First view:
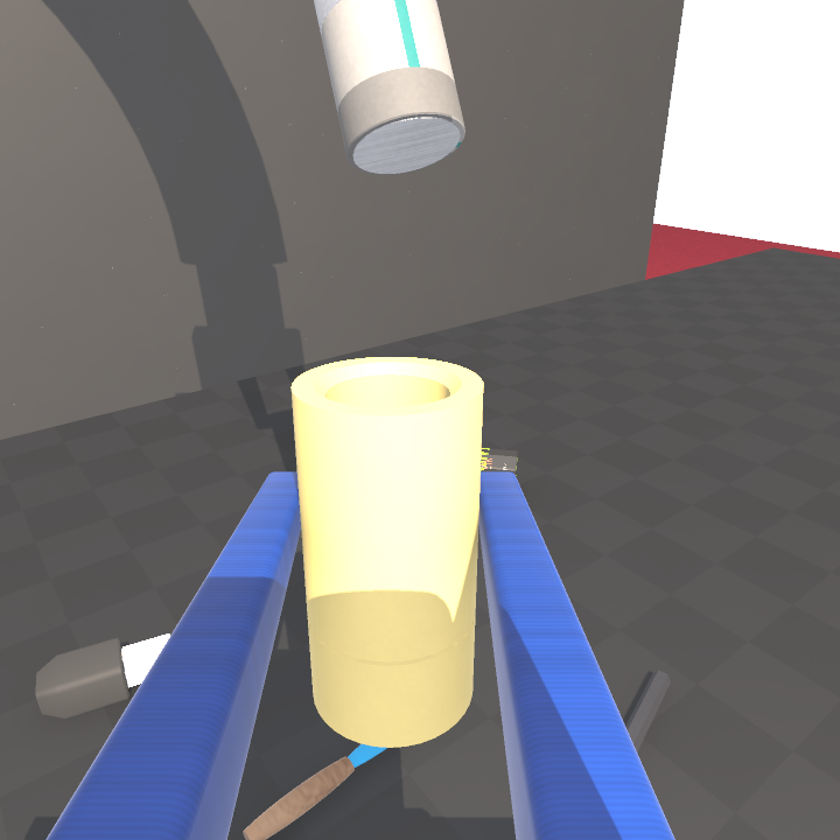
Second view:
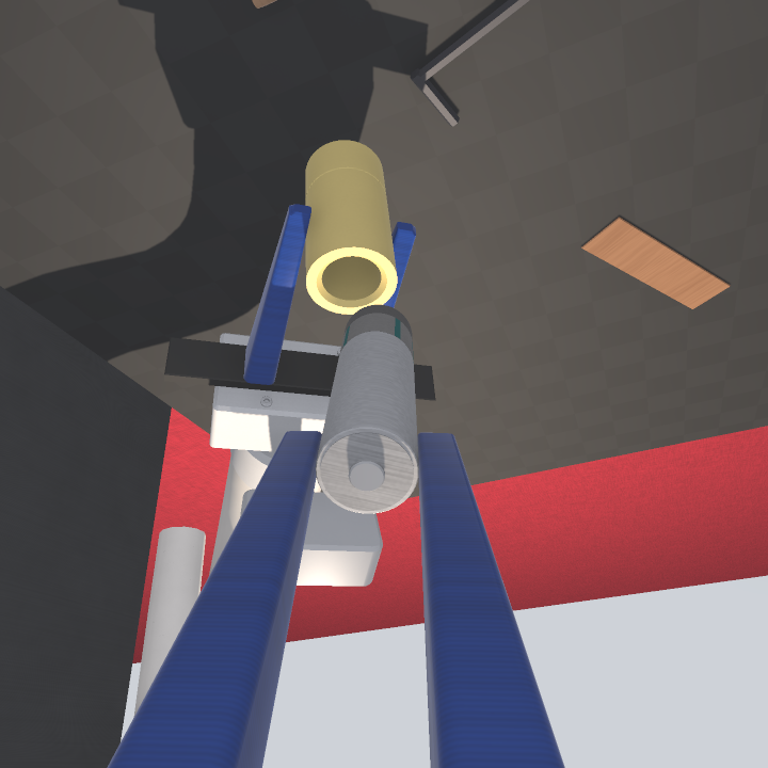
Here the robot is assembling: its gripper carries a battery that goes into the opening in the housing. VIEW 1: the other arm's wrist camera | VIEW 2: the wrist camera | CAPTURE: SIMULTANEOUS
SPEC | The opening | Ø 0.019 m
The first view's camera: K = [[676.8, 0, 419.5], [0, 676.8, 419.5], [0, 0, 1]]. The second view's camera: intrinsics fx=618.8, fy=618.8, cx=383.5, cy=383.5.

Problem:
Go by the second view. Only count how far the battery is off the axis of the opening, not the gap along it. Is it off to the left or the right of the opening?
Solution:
right
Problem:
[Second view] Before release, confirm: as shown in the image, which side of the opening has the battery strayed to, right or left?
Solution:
Right
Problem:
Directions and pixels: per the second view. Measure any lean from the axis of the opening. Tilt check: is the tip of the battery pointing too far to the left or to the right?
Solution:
right
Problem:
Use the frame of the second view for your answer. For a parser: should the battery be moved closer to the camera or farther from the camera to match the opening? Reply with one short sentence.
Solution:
It should be moved farther from the camera.
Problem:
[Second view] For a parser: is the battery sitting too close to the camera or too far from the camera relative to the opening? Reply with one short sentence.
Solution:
It is too close to the camera.
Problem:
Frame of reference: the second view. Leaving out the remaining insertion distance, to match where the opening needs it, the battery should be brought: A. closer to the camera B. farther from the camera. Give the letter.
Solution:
B
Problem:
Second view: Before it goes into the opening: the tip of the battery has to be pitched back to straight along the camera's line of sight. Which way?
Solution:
Toward the lens
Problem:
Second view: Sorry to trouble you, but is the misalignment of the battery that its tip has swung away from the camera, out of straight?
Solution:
Yes
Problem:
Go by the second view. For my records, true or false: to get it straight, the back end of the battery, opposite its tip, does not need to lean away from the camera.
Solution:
False
